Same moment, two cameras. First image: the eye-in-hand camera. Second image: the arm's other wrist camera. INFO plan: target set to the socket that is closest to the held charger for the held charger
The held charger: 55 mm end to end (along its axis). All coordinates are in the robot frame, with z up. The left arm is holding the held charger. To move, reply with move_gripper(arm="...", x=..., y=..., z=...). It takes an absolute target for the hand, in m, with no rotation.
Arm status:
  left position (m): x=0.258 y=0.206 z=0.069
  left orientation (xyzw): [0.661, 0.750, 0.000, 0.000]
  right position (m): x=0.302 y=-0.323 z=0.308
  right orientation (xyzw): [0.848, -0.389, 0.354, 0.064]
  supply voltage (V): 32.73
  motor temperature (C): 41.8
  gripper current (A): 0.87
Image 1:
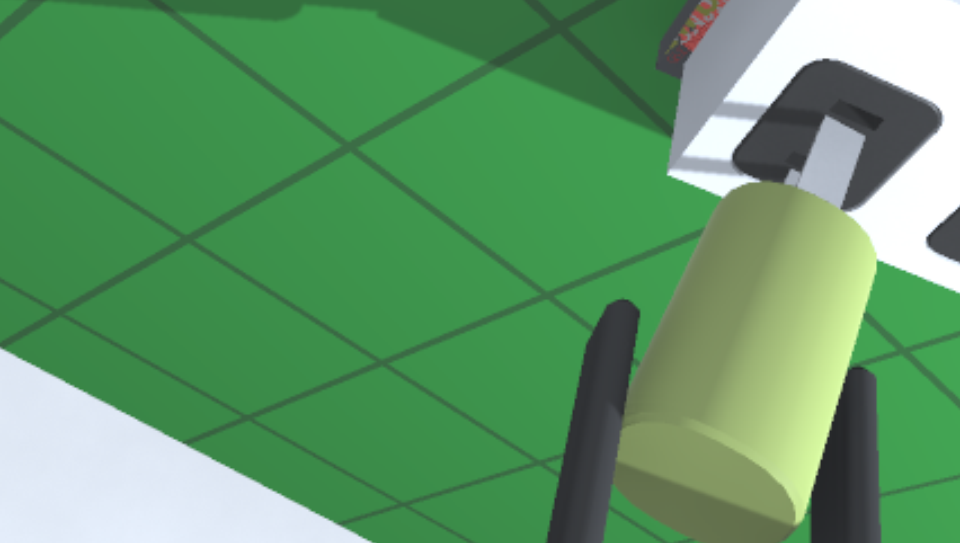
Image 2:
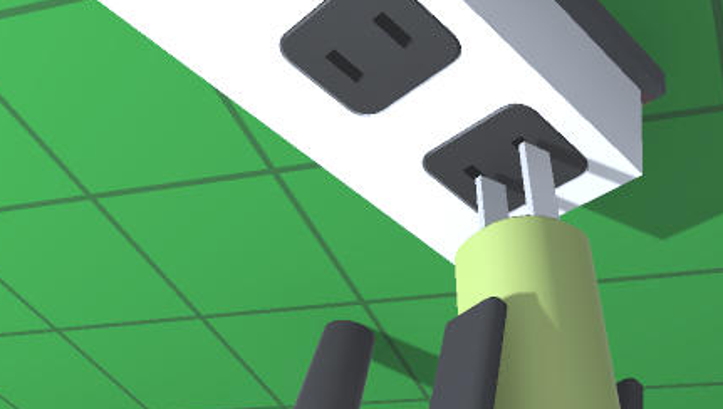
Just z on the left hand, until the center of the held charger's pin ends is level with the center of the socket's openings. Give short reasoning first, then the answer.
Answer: Now at x=0.258 y=0.206 z=0.069
Move by x=0.000 y=0.000 z=-0.001
x: 0.258 + 0.000 = 0.258
y: 0.206 + 0.000 = 0.206
z: 0.069 - 0.001 = 0.068
Answer: move_gripper(arm="left", x=0.258, y=0.206, z=0.068)
